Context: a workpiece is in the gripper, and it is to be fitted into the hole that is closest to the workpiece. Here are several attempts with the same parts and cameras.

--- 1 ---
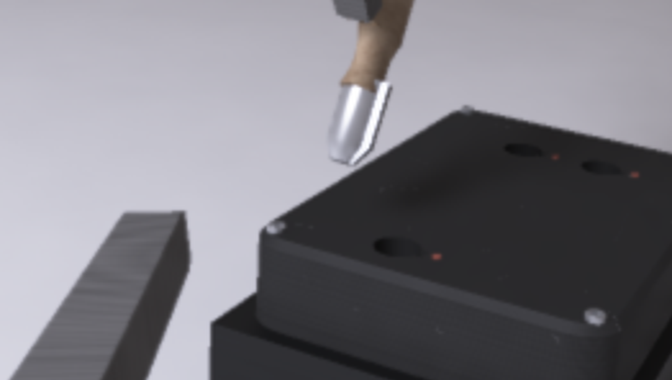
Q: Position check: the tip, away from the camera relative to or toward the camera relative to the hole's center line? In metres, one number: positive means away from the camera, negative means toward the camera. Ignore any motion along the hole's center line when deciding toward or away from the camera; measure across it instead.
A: +0.0077

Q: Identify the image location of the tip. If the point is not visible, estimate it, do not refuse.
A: x=340, y=161

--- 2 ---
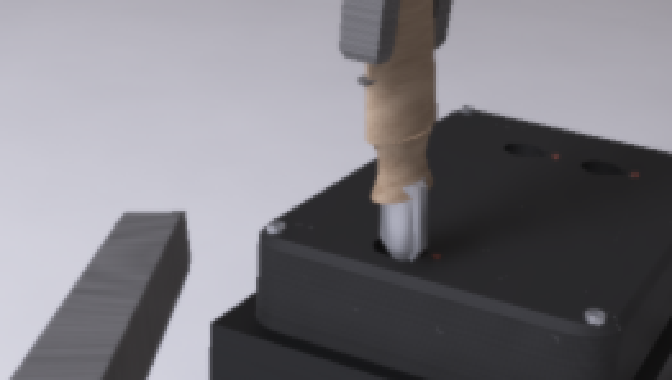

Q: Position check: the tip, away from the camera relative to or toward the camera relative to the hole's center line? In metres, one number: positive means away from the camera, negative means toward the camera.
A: -0.0065

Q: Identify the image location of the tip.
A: x=403, y=253

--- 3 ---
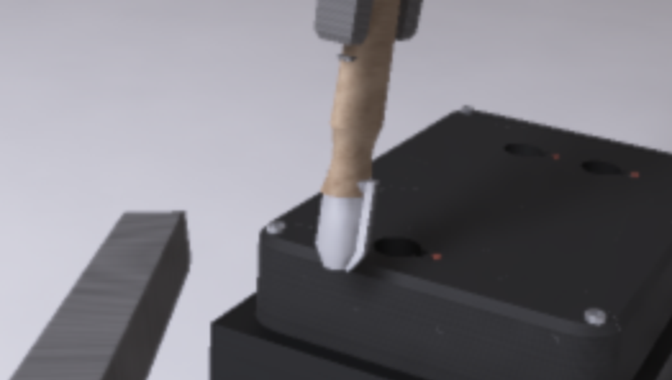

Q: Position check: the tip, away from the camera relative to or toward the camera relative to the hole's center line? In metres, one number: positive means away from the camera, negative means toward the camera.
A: -0.0171

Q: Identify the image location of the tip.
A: x=335, y=265

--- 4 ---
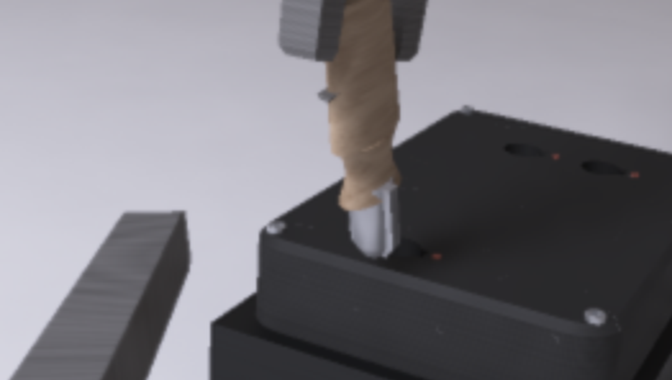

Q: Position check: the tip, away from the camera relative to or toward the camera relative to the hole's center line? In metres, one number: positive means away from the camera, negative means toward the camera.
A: -0.0130

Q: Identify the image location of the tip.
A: x=375, y=249

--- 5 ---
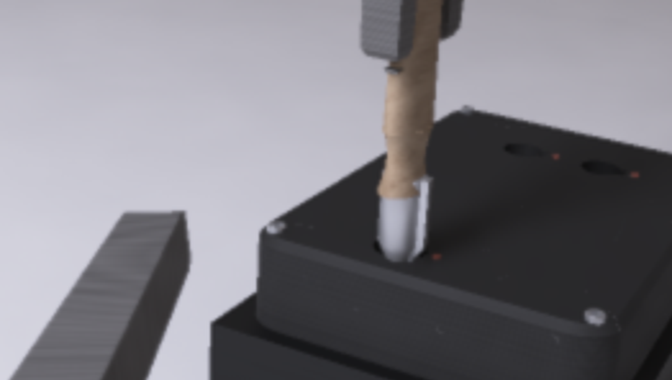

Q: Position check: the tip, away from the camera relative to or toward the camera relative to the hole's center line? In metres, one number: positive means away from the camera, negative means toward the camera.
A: -0.0055

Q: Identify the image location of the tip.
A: x=397, y=257

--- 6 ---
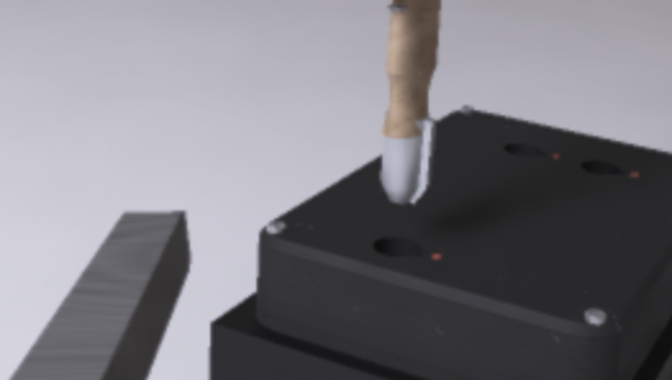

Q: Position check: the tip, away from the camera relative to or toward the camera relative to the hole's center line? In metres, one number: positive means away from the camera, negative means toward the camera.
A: 0.0000

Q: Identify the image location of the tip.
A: x=401, y=199

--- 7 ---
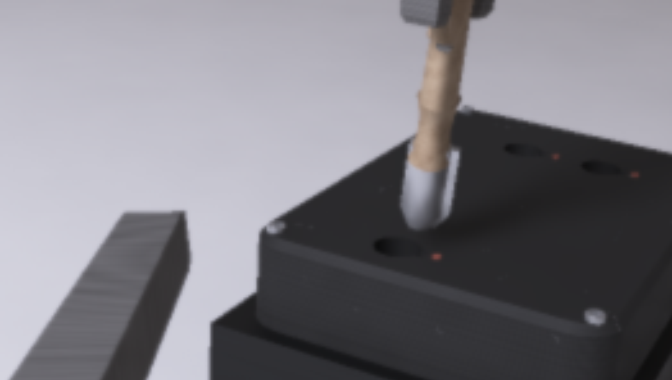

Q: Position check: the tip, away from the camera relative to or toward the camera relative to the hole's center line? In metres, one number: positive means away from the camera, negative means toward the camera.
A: +0.0012

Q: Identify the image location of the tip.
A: x=419, y=224

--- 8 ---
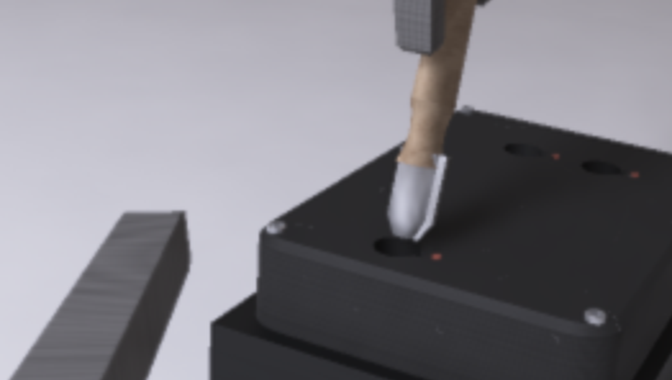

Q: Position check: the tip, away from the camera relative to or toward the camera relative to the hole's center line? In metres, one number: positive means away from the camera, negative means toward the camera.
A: +0.0006

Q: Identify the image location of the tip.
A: x=404, y=236
